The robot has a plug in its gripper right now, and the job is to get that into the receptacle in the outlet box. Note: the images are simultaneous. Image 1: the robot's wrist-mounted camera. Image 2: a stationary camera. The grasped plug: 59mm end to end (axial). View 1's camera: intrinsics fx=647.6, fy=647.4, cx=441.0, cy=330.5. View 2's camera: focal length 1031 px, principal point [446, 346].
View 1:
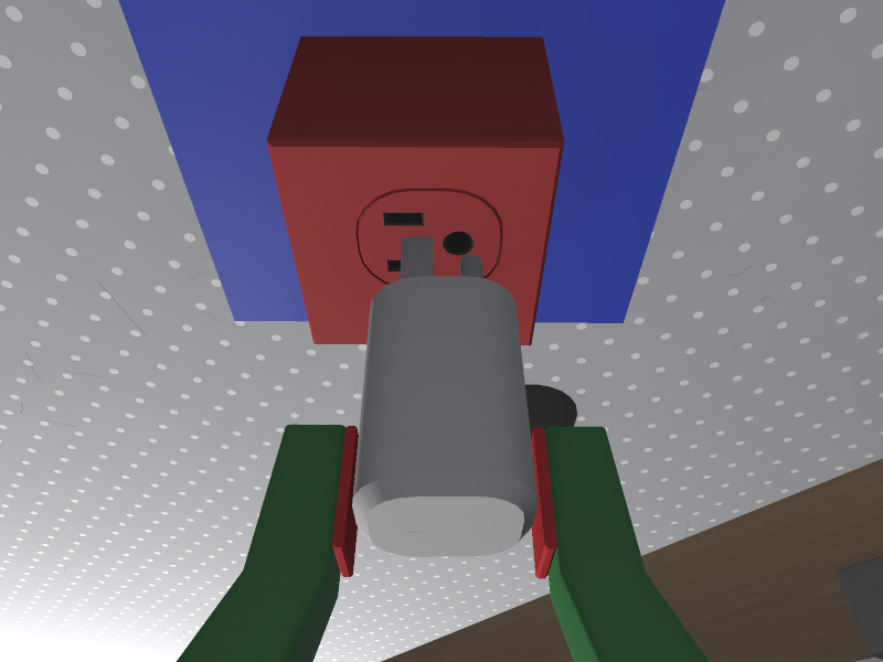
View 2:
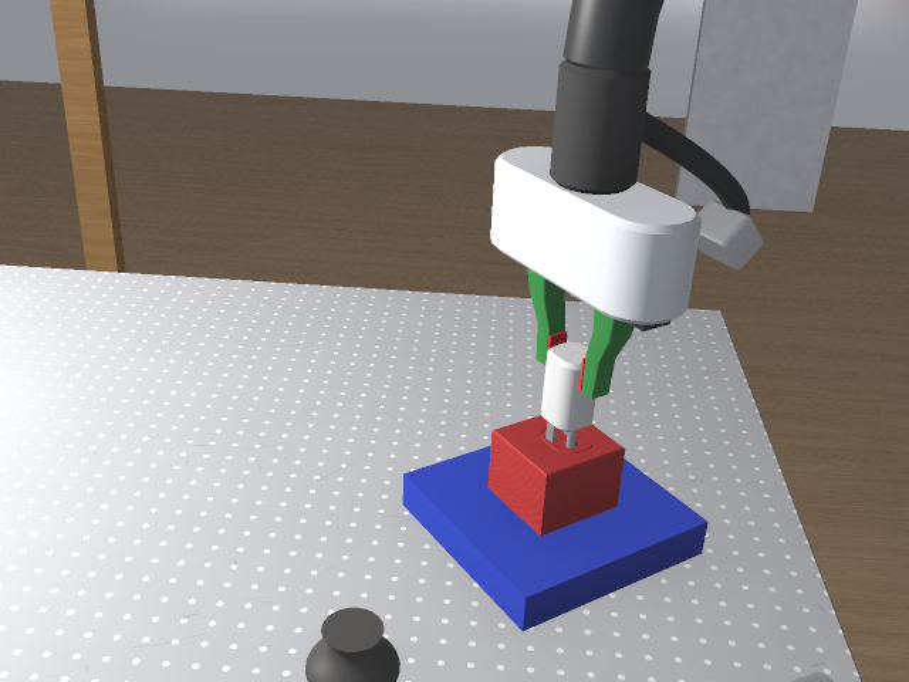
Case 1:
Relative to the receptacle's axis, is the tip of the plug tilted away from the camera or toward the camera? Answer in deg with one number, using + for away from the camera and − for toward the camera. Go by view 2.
1
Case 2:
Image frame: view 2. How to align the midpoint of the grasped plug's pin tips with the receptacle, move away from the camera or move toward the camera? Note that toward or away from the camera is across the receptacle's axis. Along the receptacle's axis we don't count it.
away
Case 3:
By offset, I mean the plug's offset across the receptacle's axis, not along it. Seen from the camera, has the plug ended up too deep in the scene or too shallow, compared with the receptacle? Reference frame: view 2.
Too shallow
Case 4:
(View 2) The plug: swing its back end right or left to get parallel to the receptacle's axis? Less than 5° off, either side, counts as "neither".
neither
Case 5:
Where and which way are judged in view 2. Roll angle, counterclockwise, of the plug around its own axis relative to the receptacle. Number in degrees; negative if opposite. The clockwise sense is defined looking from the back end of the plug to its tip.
0
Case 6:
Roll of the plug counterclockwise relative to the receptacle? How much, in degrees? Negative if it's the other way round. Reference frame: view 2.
0
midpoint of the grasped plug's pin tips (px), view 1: [442, 261]
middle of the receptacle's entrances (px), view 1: [430, 243]
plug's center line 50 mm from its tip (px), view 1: [444, 473]
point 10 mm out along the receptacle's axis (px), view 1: [429, 277]
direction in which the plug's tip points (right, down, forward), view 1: [-0.01, -0.75, 0.66]
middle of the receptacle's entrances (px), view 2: [567, 438]
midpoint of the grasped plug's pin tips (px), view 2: [563, 442]
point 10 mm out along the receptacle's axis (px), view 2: [568, 423]
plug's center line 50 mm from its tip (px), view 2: [572, 367]
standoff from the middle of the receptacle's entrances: 0.3 mm
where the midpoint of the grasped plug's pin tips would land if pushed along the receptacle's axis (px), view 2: [563, 442]
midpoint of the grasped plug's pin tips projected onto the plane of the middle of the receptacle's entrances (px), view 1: [442, 260]
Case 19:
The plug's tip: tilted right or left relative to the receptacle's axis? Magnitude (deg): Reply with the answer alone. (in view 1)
left, 1°
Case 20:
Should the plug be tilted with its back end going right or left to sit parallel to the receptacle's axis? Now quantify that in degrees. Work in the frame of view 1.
left, 1°
